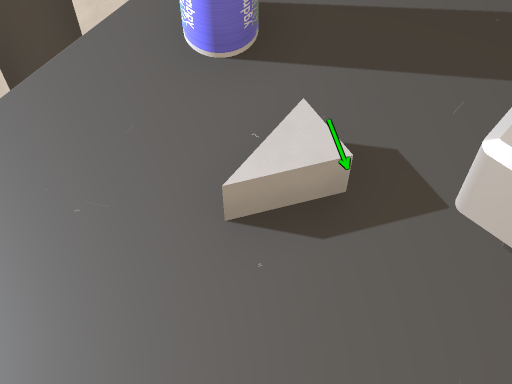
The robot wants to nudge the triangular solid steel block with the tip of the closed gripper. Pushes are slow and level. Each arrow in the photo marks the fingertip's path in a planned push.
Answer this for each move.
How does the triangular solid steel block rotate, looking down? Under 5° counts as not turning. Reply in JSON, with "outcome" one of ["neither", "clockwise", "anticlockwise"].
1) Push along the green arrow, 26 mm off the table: {"outcome": "clockwise"}
